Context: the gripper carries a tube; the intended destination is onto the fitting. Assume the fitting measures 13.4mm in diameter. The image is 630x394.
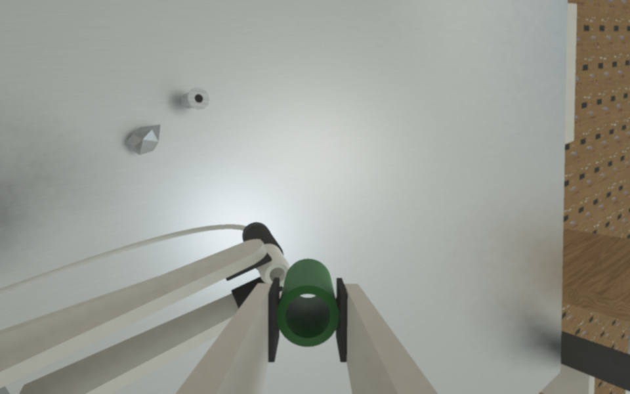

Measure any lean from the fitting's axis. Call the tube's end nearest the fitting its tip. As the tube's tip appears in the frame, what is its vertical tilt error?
Tip tilted down
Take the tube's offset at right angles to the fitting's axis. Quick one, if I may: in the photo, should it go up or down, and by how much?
Up, 2.3 mm
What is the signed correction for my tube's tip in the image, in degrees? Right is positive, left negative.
-15°
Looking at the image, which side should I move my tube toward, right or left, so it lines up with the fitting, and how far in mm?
Left, 12.1 mm
